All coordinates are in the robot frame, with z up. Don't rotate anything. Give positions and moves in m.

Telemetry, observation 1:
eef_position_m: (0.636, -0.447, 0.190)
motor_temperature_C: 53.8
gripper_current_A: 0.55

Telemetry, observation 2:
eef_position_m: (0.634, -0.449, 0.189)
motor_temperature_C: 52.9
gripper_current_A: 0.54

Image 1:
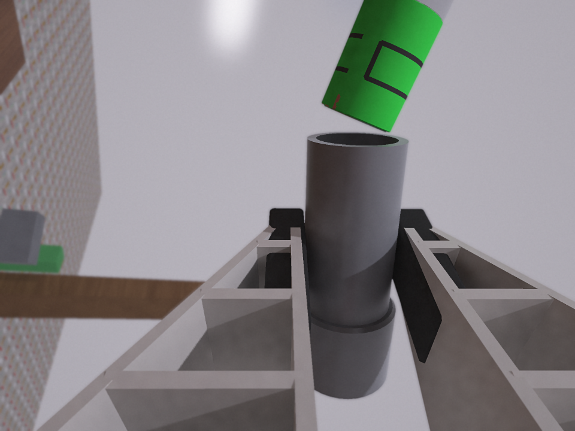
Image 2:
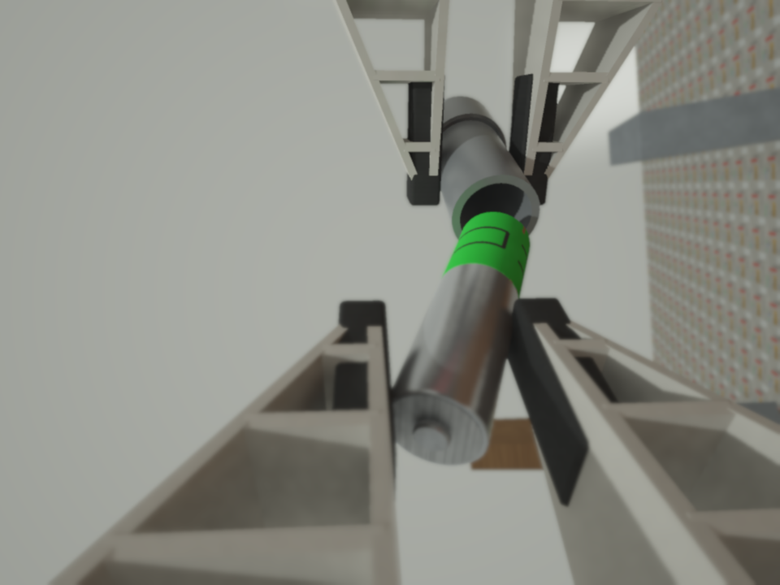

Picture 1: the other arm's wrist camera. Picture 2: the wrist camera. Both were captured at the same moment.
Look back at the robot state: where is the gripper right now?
(0.634, -0.449, 0.189)
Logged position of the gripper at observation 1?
(0.636, -0.447, 0.190)
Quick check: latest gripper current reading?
0.54 A
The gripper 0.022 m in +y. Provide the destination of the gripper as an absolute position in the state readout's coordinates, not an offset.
(0.634, -0.427, 0.189)
